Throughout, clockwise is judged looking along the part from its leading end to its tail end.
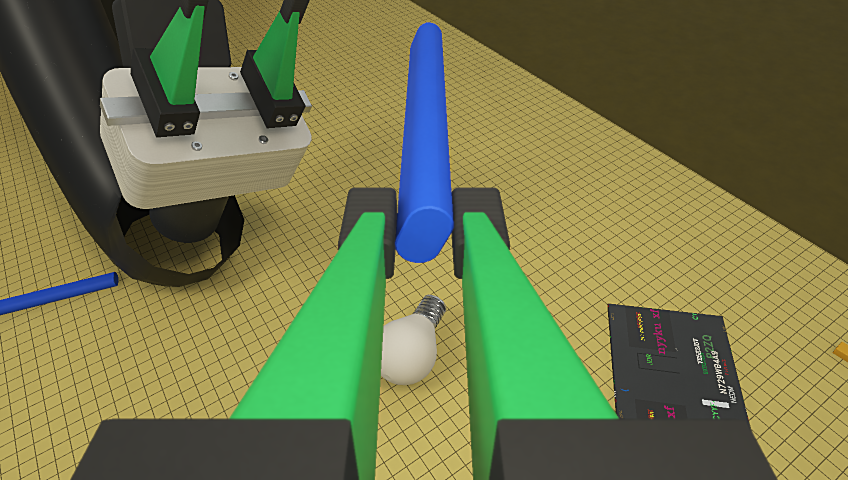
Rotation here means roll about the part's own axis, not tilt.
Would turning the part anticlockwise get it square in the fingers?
No
